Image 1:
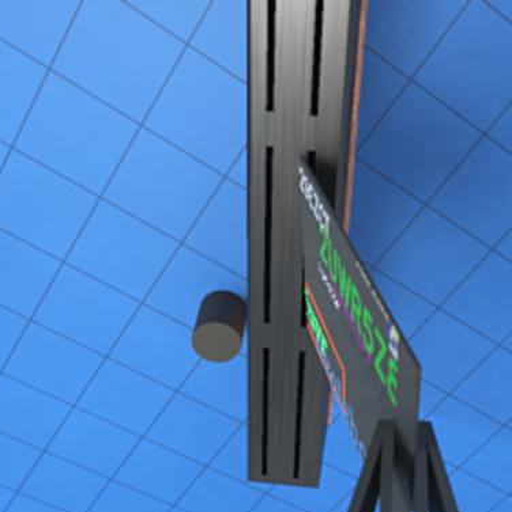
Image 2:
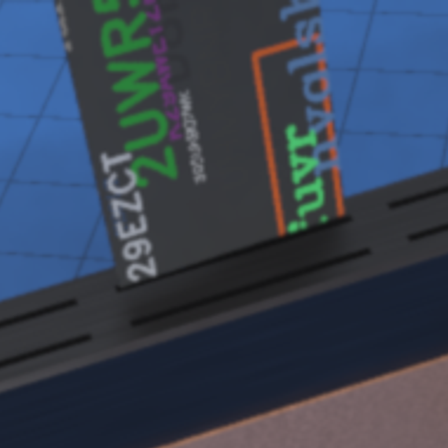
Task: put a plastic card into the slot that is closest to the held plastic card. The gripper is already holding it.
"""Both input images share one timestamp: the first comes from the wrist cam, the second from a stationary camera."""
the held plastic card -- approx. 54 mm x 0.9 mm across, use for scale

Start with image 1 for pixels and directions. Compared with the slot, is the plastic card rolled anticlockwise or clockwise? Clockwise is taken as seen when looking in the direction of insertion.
Anticlockwise
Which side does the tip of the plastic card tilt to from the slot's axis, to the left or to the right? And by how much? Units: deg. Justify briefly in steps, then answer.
Tip at [305, 247]
50 mm back along its center line: [357, 359]
If it were straight, that would be at [277, 356]
The difference has a component of 78.4 px to the right
At about 4.53 px/mm, that's 78.4 / 4.53 = 17.3 mm
Its rear end leans asin(17.3 / 50) = 20° that way, so its tip points to the left
Answer: 20° left
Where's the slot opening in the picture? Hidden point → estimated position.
[307, 245]
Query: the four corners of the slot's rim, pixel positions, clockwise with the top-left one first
[308, 151], [316, 151], [306, 326], [299, 326]
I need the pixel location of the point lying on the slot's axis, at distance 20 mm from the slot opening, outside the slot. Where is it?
[298, 282]
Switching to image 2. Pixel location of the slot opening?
[235, 253]
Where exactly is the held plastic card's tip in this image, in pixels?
[234, 249]
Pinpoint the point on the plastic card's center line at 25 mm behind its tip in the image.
[215, 140]
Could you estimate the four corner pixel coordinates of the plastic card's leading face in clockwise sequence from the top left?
[125, 284], [338, 214], [340, 215], [126, 286]
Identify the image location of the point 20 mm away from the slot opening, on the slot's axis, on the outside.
[228, 183]
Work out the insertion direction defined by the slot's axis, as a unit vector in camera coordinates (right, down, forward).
[0.05, 0.55, 0.83]
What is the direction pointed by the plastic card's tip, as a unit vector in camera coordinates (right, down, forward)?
[0.15, 0.79, 0.59]
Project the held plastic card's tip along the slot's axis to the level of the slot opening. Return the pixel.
[235, 254]
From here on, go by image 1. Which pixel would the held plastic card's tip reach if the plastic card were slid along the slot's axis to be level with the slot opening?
[305, 244]
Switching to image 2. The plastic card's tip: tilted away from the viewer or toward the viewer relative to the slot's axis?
Toward
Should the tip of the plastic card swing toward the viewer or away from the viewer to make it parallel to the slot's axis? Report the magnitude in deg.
20° away
